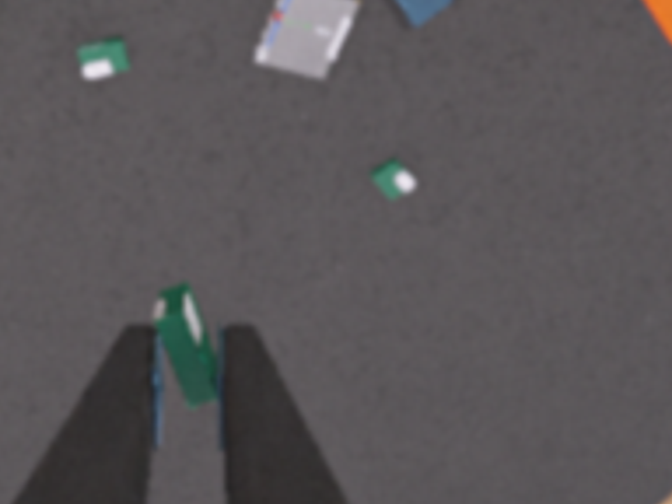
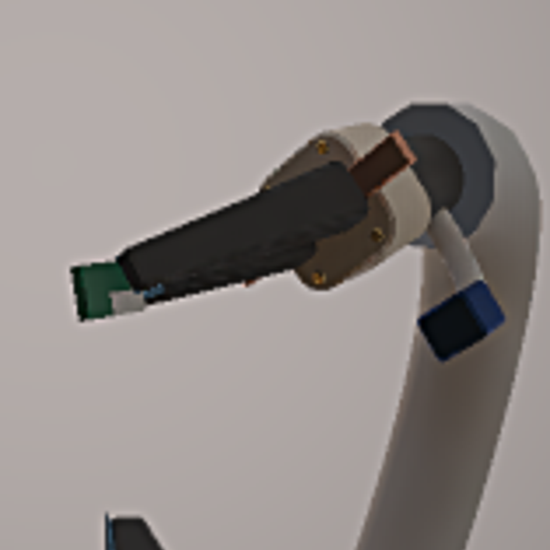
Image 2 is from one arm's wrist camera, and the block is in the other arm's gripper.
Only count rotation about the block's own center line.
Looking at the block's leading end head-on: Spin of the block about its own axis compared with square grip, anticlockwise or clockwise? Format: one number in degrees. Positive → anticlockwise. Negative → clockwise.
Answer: -20
